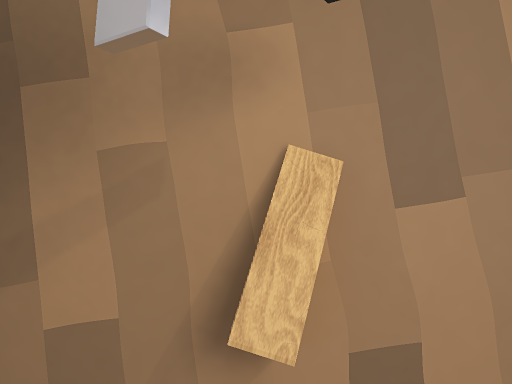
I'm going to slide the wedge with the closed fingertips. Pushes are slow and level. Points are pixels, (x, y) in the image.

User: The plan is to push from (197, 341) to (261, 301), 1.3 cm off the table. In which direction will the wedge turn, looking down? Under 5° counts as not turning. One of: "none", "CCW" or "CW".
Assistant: CCW
